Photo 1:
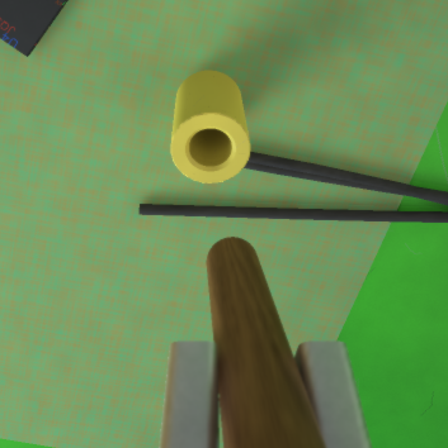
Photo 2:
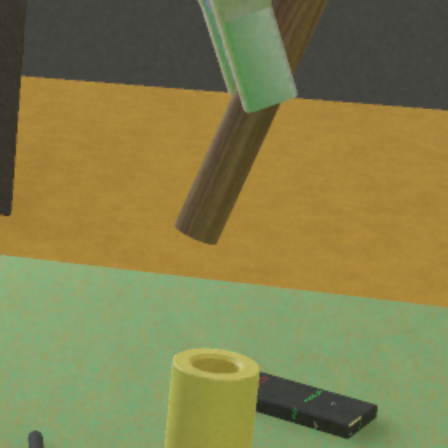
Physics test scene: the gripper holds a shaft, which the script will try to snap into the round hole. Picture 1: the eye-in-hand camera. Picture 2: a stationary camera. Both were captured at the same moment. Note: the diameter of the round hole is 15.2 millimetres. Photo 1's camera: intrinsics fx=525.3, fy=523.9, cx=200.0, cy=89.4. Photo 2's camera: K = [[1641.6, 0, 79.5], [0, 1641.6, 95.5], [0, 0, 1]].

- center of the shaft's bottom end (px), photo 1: [232, 262]
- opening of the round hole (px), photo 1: [210, 149]
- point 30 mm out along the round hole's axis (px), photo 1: [212, 197]
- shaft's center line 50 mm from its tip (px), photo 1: [255, 367]
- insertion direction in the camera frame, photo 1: [0.00, -0.37, 0.93]
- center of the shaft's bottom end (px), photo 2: [195, 234]
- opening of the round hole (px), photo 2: [216, 363]
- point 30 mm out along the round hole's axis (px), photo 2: [225, 273]
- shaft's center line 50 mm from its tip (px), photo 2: [261, 88]
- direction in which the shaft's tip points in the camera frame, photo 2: [-0.39, 0.90, 0.18]
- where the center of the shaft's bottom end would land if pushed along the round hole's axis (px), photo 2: [182, 368]
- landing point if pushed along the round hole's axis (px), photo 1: [225, 178]

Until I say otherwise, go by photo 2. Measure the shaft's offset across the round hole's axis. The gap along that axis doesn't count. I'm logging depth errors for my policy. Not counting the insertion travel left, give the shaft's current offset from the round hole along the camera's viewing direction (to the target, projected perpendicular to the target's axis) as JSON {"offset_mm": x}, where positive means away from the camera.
{"offset_mm": -8}

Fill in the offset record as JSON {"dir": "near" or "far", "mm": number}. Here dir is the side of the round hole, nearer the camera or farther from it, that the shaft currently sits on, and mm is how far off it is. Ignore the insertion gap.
{"dir": "near", "mm": 8}

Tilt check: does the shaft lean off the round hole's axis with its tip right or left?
left

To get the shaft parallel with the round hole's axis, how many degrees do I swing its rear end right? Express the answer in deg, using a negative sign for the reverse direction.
-18

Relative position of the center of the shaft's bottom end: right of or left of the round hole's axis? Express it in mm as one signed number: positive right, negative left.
-10

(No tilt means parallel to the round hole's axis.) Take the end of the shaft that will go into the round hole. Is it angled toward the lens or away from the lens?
Toward the lens

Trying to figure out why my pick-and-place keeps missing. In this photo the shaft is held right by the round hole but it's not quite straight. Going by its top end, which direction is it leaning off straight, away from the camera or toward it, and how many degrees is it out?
Away from the camera, 3°

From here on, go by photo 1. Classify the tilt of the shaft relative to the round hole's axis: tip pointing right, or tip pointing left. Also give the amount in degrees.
left, 3°

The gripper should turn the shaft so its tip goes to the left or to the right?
So the tip goes to the right.
